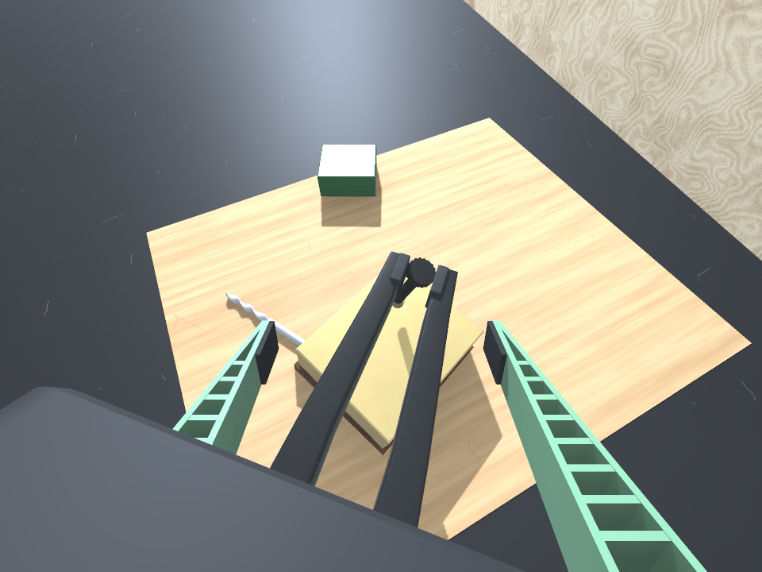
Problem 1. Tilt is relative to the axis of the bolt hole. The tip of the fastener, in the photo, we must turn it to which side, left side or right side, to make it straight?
right
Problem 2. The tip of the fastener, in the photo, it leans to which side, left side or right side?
left
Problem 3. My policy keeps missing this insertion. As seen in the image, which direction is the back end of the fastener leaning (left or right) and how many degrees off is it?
Right, 11 degrees
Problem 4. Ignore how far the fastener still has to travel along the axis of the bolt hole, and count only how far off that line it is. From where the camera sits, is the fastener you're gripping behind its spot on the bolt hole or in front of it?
In front
